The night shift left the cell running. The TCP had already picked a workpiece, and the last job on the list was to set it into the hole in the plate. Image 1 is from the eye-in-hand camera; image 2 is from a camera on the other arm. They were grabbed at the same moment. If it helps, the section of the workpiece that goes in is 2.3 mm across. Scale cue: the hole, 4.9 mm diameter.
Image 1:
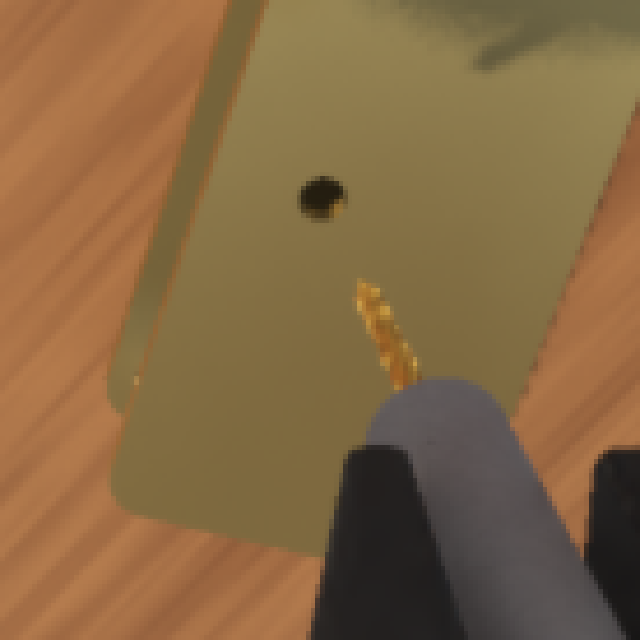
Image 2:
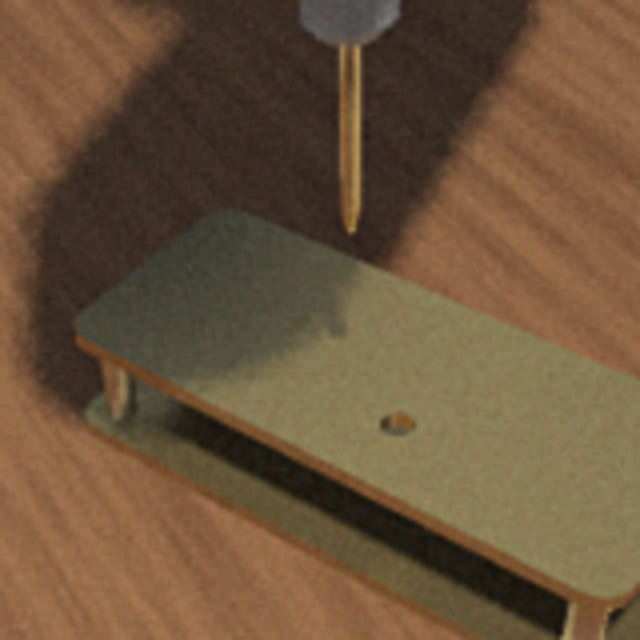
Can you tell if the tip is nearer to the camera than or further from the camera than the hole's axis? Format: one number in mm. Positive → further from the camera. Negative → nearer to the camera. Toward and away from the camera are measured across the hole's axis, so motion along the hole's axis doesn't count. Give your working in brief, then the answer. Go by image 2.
Image 2: tip at (350, 234), hole at (397, 424)
Image 1: tip at (360, 281), hole at (322, 199)
Let g be the gap along the axis, d the offset away from image 2's camera, and s the offset to the right in image 2
s ≈ -7.3 mm
In image 2 it looks 23.2 mm out along the axis: 0.75 g + 0.67 d + 0.01 s = 23.2
In image 1 it looks 1.6 mm across the axis (right is positive): 1.0 d + 0.08 s = 1.6
Solving: g = 29.1 mm, d = 2.2 mm
So: 2.2

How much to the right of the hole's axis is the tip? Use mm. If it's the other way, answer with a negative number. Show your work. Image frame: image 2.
Tip at (350, 234), hole at (397, 424)
Gap along the axis ≈ 29.4 mm
Pushed straight in, it lands at (344, 413)
Its miss has a component of 53.3 px to the left
Scale that way ≈ 7.3 px/mm
Offset = 53.3 / 7.3 = 7.3 mm
So: -7.3

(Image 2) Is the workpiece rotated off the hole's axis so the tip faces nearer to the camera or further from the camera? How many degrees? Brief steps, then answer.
If it were straight, the workpiece would be seen about 55° from end-on
It's seen about 60° from end-on
Its tail end leans 60 - 55 = 5° further from the camera, so its tip points nearer to the camera
So: Nearer, 5°
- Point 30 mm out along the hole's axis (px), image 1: (360, 362)
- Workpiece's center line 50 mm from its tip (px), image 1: (522, 625)
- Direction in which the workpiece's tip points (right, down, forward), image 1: [-0.11, -0.26, 0.96]
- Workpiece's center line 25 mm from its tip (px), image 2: (349, 35)
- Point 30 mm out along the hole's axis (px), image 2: (410, 240)
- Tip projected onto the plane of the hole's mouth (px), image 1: (323, 130)
